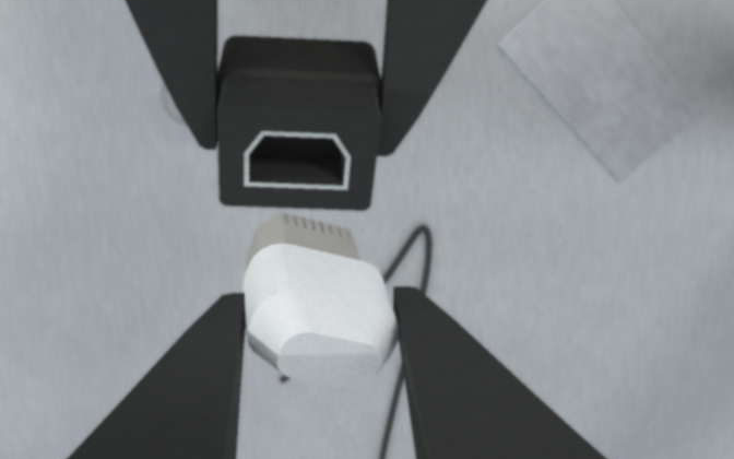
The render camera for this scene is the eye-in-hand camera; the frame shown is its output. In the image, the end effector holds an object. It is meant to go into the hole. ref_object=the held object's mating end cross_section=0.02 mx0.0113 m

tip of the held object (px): (305, 244)
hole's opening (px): (297, 160)
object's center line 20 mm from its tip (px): (319, 311)
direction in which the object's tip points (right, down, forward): [-0.13, -0.50, 0.85]
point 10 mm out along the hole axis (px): (297, 186)
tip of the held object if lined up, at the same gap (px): (297, 233)
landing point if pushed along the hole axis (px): (305, 172)
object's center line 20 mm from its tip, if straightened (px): (306, 319)
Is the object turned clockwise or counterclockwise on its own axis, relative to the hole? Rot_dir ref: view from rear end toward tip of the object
clockwise
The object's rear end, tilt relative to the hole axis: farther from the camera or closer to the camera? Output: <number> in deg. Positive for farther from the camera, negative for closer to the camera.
-5
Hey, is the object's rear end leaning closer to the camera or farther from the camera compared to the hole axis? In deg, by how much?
5° closer
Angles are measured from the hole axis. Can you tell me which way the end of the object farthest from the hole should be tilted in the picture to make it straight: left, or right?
Left
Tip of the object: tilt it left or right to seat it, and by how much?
Right by 6°
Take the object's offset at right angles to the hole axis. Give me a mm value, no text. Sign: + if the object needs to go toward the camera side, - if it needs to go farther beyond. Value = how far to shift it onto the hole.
2.8
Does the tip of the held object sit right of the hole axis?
yes
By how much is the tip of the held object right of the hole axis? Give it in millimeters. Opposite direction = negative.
1.6
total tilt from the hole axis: 8°
